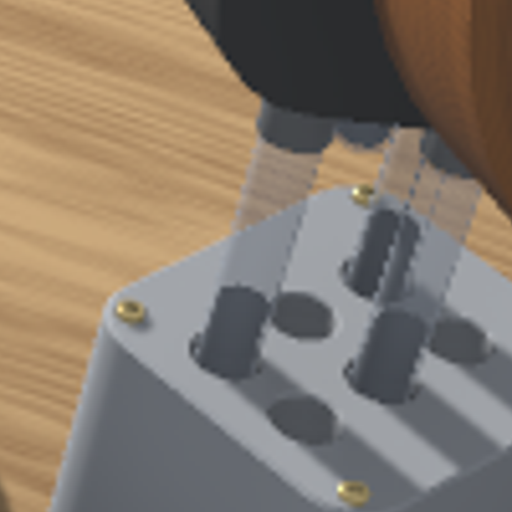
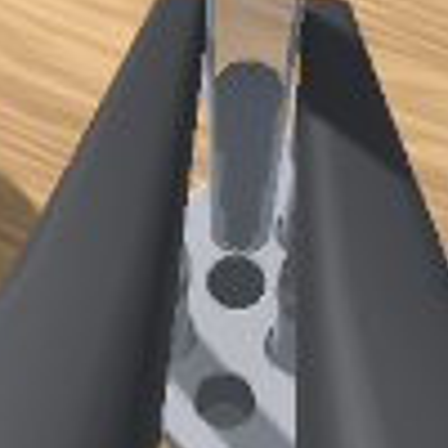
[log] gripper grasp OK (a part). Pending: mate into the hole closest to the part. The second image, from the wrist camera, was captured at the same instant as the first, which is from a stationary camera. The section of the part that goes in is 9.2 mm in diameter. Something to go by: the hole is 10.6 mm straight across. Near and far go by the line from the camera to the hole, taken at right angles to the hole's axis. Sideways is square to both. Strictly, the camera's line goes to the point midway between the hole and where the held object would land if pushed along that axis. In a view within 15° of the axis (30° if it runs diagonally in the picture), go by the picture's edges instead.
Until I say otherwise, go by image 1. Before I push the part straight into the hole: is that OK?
Yes. It's lined up and straight, so push it straight in.
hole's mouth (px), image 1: (303, 316)
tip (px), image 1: (360, 136)
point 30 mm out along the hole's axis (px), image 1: (350, 166)
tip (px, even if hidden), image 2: (240, 229)
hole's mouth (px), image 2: (237, 282)
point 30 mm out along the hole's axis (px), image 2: (239, 239)
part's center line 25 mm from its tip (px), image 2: (243, 177)
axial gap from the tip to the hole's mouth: 36.0 mm
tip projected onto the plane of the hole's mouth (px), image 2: (237, 283)
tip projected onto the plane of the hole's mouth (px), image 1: (303, 316)
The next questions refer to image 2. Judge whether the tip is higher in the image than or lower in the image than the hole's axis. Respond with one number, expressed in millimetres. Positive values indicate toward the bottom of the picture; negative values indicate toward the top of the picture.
0.1
